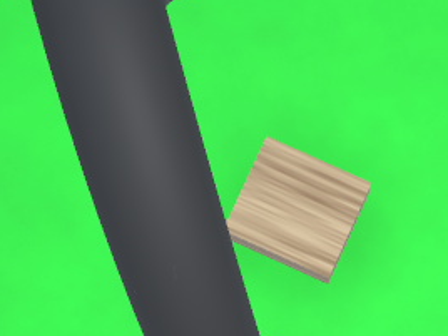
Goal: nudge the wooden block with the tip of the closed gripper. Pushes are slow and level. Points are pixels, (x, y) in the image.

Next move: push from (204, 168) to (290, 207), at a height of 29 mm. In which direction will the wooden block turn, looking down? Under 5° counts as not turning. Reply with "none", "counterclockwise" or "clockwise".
none
